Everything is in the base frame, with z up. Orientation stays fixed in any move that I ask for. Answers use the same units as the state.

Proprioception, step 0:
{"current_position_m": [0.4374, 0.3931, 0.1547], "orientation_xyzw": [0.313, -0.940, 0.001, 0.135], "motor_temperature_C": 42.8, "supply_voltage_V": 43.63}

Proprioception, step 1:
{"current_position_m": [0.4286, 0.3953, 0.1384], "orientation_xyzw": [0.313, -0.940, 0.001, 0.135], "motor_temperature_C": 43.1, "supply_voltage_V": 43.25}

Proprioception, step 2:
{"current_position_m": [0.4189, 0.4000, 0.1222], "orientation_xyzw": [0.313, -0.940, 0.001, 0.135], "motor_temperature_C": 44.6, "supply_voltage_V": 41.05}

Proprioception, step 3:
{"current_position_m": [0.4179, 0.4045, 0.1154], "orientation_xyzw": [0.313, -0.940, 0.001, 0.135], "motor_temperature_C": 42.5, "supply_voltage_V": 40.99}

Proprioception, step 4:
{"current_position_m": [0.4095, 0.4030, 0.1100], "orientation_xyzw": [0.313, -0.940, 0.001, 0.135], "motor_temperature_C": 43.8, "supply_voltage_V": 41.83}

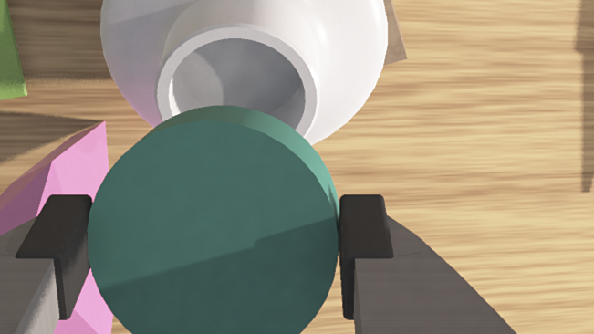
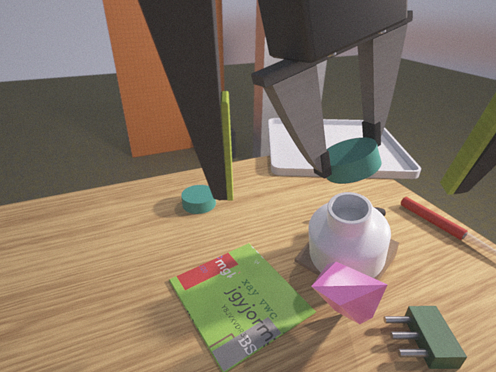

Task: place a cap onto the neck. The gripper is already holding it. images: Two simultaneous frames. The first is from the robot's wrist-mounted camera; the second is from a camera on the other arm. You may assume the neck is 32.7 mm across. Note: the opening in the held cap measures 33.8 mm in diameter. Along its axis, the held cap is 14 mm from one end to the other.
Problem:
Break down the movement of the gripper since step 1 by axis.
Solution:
[-0.0191, 0.0077, -0.0284]

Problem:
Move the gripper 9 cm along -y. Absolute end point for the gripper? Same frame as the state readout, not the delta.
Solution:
[0.4095, 0.3130, 0.1100]
